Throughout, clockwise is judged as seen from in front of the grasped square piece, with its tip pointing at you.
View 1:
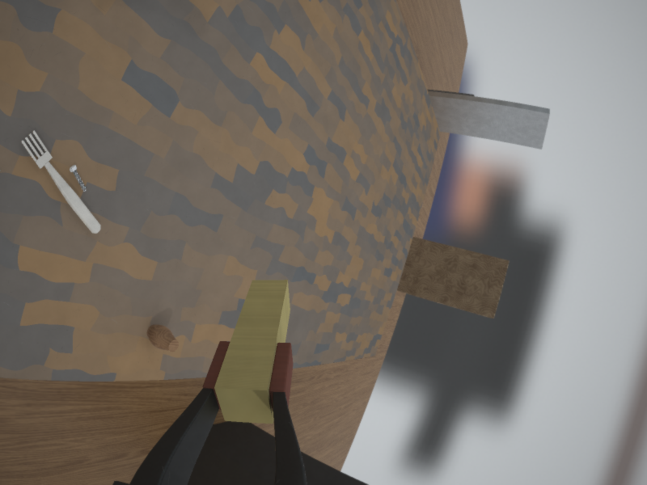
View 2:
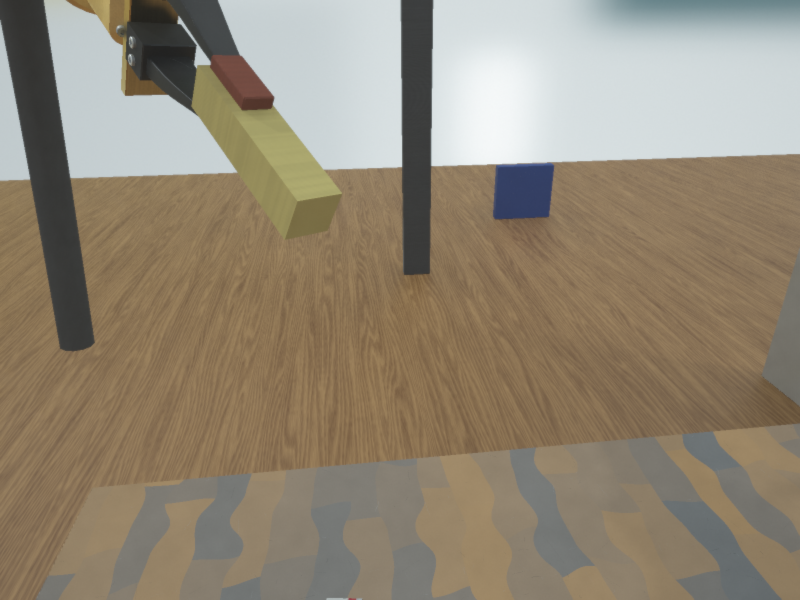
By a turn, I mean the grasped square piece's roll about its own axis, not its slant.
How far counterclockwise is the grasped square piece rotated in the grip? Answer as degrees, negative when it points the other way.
0.0
